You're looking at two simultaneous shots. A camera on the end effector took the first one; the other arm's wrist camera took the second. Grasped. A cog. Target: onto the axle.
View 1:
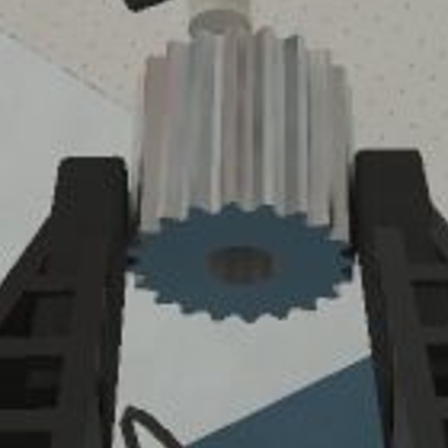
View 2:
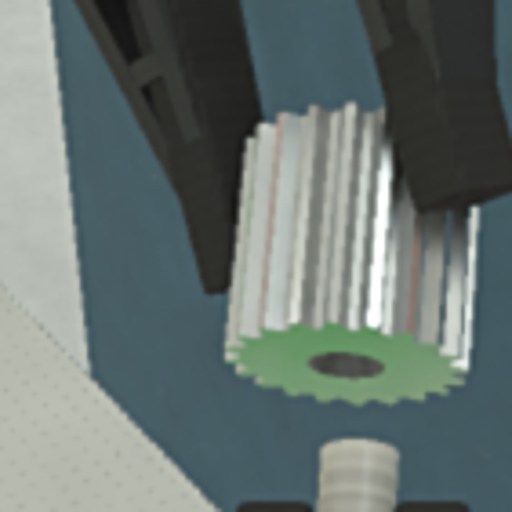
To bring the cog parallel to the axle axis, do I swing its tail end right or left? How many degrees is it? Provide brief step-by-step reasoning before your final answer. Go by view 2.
Leading end at (346, 365)
20 mm back along its center line: (360, 190)
If it were straight, that would be at (358, 193)
The difference has a component of 1.9 px right
At about 9.3 px/mm, that's 1.9 / 9.3 = 0.2 mm
Its tail end leans asin(0.2 / 20) = 1° that way, so its leading end points left
Answer: Left, 1 deg

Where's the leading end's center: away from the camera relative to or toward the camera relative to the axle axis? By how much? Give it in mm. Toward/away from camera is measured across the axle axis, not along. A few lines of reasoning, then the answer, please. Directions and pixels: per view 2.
View 2: leading end at (346, 365), axle at (360, 452)
View 1: leading end at (243, 93), axle at (220, 28)
Let g be the gap along the axis, d the offset away from view 2's camera, and s the offset to the right in view 2
s ≈ -2.1 mm
In view 2 it looks 8.9 mm out along the axis: 0.95 g - 0.32 d = 8.9
In view 1 it looks 2.6 mm across the axis (right is positive): 0.74 d - 0.67 s = 2.6
Solving: g = 9.9 mm, d = 1.6 mm
Answer: Away, 1.6 mm

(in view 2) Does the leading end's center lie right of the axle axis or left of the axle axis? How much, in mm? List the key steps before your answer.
Leading end at (346, 365), axle at (360, 452)
Gap along the axis ≈ 10.0 mm
Pushed straight on, it lands at (339, 456)
Its miss has a component of 20.2 px left
Scale that way ≈ 9.79 px/mm
Offset = 20.2 / 9.79 = 2.1 mm
Answer: Left, 2.1 mm
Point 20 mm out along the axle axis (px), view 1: (222, 166)
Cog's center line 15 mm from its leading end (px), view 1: (241, 199)
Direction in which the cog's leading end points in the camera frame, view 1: [0.01, -0.82, 0.58]
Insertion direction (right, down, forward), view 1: [-0.03, -0.83, 0.56]
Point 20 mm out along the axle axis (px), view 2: (372, 272)
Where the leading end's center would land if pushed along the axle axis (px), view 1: (241, 26)

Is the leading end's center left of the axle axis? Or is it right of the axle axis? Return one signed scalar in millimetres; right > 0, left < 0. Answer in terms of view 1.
2.6

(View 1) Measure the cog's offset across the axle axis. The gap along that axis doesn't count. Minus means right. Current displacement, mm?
-2.6 mm
